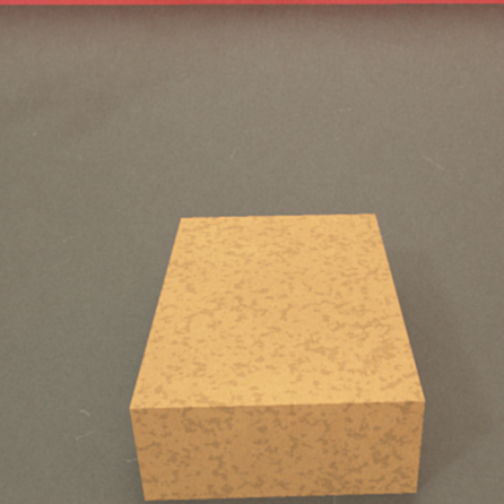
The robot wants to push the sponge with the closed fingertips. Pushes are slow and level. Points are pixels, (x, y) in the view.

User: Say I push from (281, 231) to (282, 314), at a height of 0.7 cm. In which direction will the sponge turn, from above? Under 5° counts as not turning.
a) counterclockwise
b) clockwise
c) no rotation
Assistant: c

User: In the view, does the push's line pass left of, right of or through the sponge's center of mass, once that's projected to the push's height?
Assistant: Through it

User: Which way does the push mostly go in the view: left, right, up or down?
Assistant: down
